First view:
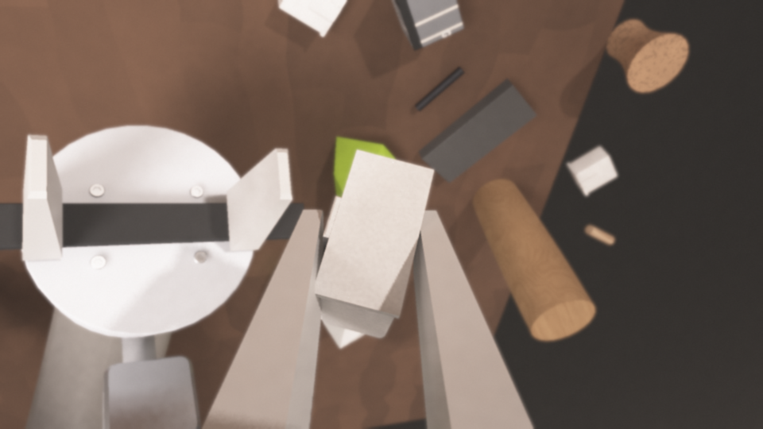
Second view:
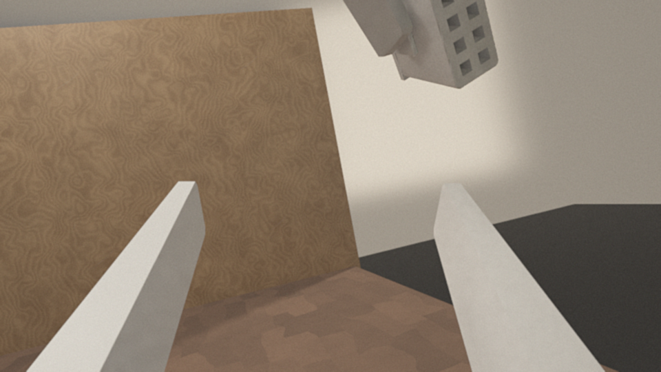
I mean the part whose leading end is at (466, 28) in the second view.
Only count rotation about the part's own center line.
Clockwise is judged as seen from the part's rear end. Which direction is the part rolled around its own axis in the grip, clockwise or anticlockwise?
Clockwise

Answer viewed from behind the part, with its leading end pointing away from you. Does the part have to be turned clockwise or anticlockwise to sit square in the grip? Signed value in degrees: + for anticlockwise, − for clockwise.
14

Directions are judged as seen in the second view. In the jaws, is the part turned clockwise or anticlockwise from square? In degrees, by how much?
Anticlockwise, 14°

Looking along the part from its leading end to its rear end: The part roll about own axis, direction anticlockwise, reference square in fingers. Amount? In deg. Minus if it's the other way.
14

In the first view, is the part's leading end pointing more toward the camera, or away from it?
Away
